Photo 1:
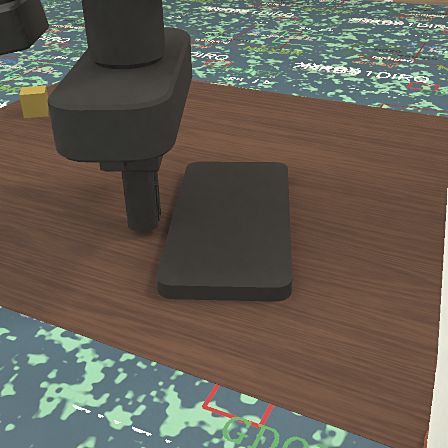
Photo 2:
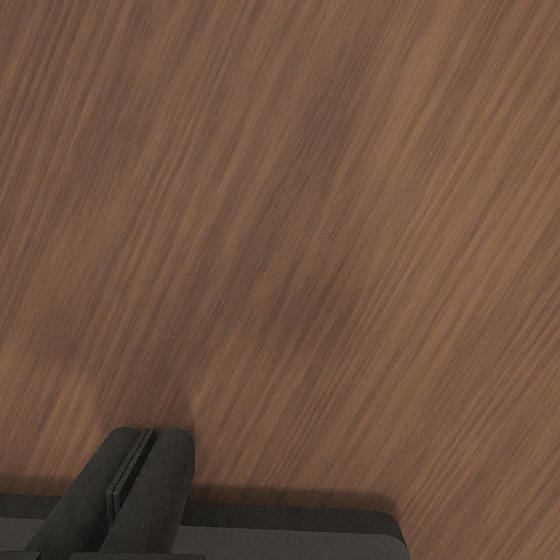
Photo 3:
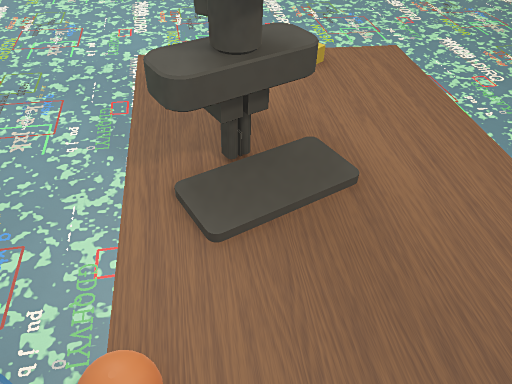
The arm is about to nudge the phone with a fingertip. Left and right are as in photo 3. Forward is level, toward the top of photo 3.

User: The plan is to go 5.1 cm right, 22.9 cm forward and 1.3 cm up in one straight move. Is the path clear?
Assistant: Yes.
